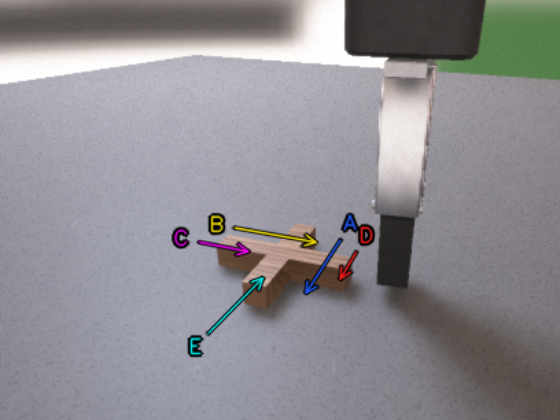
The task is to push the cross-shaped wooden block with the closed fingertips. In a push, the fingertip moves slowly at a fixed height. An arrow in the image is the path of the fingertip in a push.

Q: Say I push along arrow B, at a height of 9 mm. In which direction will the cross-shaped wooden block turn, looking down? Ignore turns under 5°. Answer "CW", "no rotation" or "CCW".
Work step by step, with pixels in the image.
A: The push goes from (234, 227) to (315, 242).
In the image, it goes mostly right.
The center of mass is at (283, 261).
The push's line passes above the center of mass.
Pushing right, above the center of mass, turns it clockwise.
Answer: CW
